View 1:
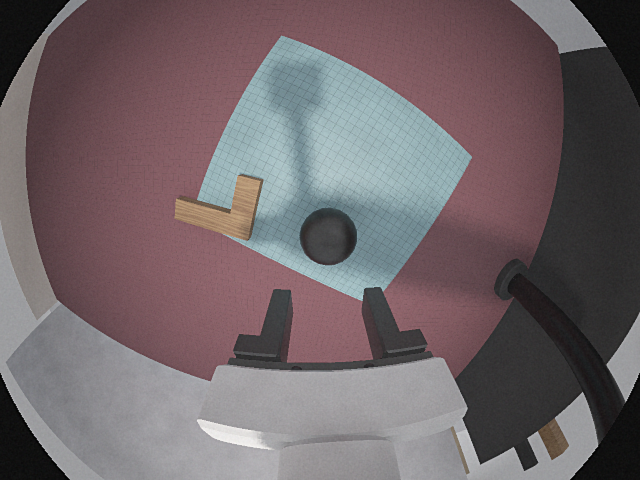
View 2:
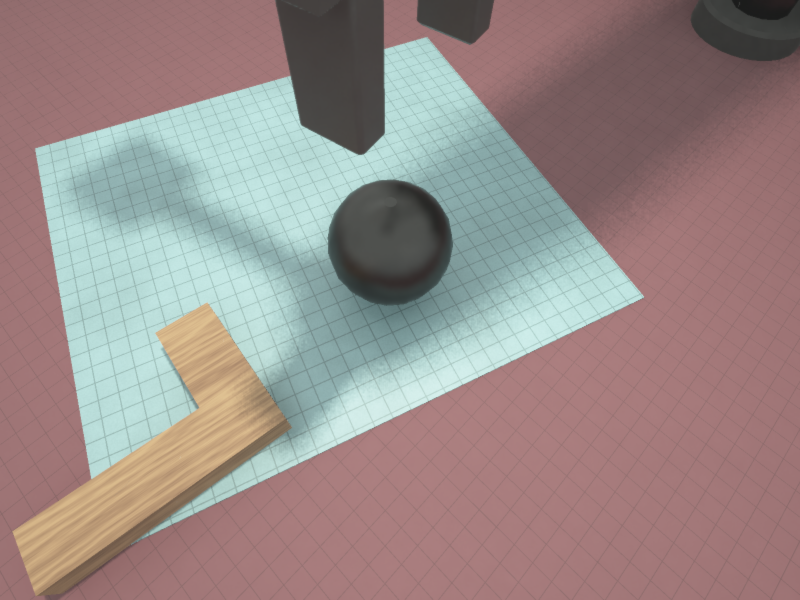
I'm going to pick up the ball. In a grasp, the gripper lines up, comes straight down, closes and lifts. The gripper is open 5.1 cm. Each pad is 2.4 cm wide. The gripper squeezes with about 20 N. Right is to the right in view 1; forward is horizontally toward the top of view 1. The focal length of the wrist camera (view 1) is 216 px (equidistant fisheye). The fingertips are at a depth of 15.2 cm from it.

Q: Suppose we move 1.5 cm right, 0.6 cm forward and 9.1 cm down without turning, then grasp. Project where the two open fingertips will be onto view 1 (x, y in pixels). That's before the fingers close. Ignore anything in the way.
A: (314, 244) and (360, 243)

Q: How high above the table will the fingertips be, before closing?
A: 4.9 cm

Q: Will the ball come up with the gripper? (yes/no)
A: no

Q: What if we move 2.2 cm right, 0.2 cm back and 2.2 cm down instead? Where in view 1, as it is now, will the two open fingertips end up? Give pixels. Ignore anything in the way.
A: (321, 286) and (382, 284)

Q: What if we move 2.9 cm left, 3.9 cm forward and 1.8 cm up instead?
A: (236, 265) and (323, 265)

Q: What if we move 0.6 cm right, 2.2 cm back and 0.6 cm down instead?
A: (302, 317) and (365, 315)

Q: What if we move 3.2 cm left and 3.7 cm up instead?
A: (236, 334) and (319, 337)

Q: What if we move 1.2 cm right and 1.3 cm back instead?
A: (309, 314) and (374, 312)

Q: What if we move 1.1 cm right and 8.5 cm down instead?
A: (310, 251) and (358, 251)

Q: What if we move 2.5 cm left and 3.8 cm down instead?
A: (268, 273) and (325, 273)

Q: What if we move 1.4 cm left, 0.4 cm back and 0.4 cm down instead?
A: (275, 300) and (342, 300)
